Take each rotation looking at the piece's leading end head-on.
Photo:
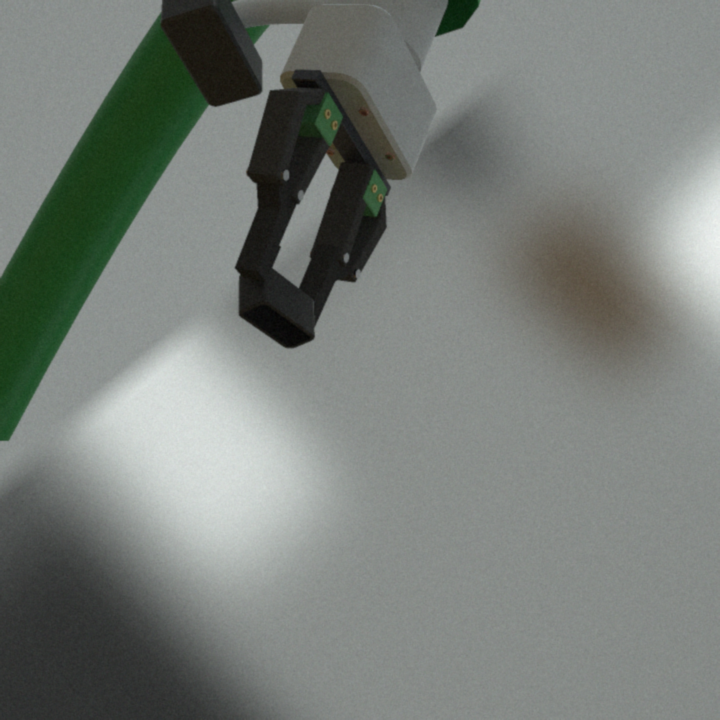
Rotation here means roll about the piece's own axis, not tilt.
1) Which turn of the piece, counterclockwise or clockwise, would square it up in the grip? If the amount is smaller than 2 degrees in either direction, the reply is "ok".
Clockwise
